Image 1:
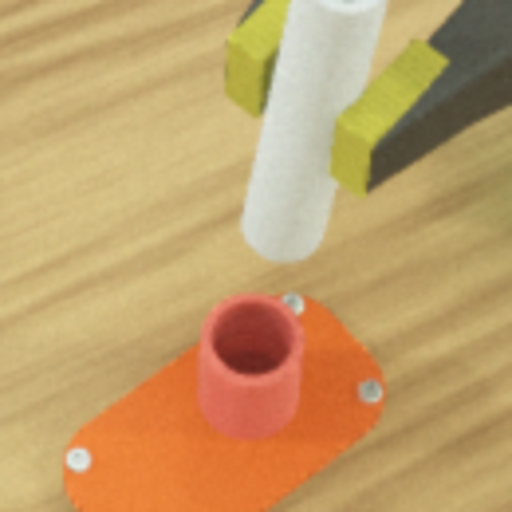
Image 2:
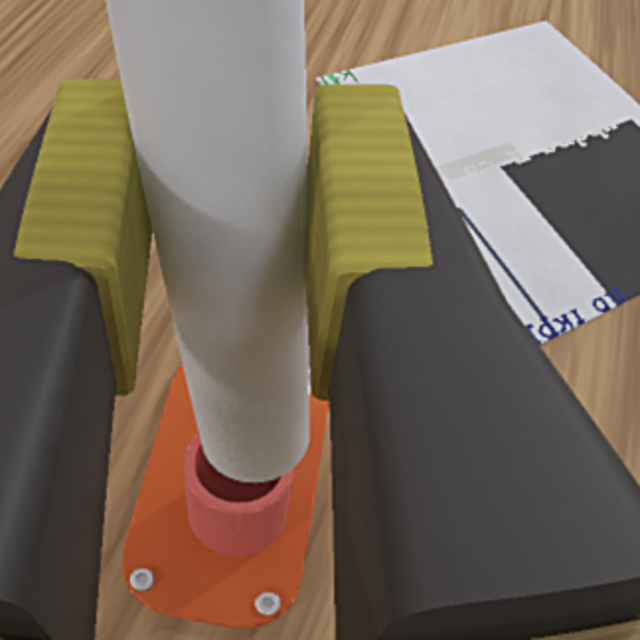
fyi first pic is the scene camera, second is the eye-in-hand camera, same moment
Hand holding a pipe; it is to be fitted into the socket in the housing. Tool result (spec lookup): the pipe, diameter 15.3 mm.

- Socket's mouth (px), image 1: (252, 338)
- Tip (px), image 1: (283, 224)
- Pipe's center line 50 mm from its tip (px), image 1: (314, 100)
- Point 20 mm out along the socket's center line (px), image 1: (256, 290)
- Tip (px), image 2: (255, 434)
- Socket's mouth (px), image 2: (239, 463)
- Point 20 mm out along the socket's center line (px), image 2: (240, 411)
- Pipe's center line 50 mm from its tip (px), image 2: (227, 195)
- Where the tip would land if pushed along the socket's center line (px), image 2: (249, 510)
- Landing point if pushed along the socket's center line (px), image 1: (276, 299)
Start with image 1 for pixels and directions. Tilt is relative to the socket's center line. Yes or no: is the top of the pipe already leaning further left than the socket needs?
no
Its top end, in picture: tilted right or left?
right
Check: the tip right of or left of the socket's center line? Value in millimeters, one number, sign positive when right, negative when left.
4
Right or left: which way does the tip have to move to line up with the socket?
Left
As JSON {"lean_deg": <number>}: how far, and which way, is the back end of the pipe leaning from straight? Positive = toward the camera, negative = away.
{"lean_deg": 2.6}
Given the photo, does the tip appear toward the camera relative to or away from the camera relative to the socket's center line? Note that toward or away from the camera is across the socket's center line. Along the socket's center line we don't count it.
Away
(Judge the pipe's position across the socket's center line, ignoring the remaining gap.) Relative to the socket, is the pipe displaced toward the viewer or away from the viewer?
Away from the viewer
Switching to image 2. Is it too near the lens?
Yes
